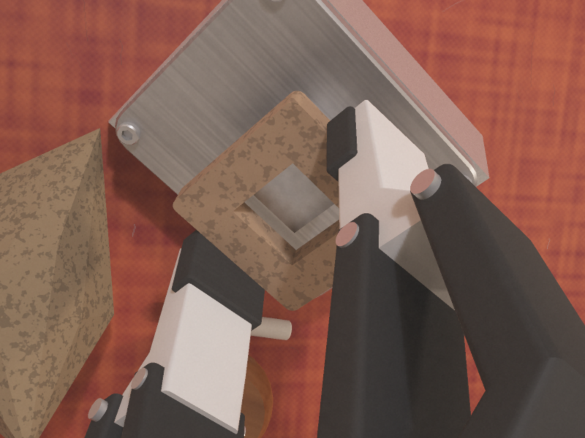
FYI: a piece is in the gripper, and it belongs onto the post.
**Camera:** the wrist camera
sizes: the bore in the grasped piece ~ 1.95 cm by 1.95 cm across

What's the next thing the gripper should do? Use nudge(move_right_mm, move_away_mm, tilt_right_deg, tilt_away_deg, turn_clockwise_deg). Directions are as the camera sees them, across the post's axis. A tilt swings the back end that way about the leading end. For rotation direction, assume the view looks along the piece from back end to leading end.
nudge(-0.9, -0.6, 0, 0, 0)
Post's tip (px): (294, 194)
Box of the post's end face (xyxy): [248, 153, 341, 233]
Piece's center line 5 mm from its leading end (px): (293, 213)
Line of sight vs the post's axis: 33°
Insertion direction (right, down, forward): [0.16, -0.54, 0.82]
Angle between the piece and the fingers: 9°
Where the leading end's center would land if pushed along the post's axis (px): (297, 197)
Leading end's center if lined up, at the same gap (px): (293, 199)
